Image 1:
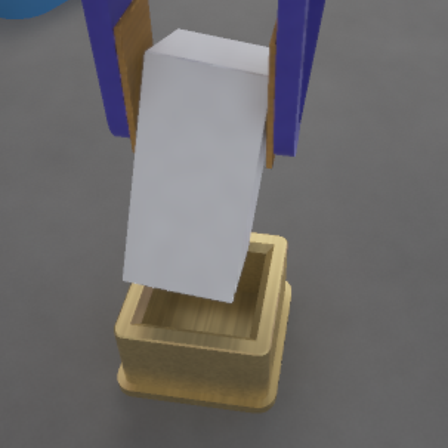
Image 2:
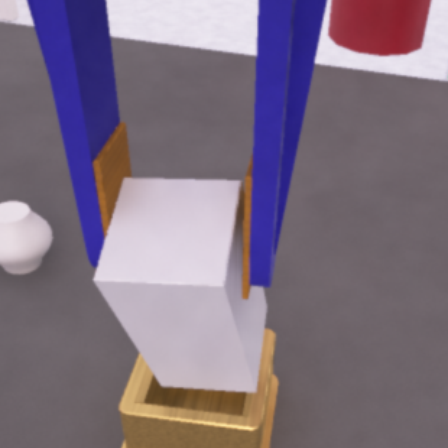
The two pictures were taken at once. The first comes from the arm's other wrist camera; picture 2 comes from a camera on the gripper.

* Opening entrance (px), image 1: [206, 281]
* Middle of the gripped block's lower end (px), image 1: [189, 264]
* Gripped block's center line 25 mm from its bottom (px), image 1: [202, 175]
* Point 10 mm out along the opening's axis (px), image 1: [205, 257]
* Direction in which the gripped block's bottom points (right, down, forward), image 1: [-0.19, 0.90, 0.39]
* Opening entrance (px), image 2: [202, 367]
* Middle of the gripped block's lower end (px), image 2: [215, 346]
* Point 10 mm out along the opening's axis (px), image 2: [201, 342]
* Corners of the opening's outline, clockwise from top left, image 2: [167, 329], [256, 339], [242, 410], [142, 397]
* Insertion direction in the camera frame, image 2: [-0.05, 0.75, 0.66]
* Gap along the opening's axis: 7.9 mm
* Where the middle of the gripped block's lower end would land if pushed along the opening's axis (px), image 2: [216, 365]
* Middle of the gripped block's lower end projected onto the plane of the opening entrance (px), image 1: [191, 283]
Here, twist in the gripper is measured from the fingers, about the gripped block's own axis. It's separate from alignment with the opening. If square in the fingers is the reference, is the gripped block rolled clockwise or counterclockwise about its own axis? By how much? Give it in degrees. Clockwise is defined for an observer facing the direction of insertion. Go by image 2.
1.0° counterclockwise
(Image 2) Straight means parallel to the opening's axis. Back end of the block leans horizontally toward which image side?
Left
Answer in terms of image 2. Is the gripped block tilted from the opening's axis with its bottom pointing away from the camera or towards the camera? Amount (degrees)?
18.2° away
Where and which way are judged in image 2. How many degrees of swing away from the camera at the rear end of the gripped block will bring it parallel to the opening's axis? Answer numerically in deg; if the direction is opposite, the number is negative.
18.2
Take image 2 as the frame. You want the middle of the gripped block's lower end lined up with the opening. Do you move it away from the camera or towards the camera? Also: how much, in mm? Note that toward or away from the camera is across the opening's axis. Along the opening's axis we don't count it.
0.5 mm towards
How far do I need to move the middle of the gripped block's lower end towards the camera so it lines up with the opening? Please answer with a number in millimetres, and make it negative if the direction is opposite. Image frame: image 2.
0.5
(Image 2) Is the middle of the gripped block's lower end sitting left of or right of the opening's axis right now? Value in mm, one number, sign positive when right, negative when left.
3.9
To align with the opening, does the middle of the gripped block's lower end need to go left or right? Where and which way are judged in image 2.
Left
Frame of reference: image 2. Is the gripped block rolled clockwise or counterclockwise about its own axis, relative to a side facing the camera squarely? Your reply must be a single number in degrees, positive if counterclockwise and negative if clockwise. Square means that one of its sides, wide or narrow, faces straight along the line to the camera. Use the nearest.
-27.6
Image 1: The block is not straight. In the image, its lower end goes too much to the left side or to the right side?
left
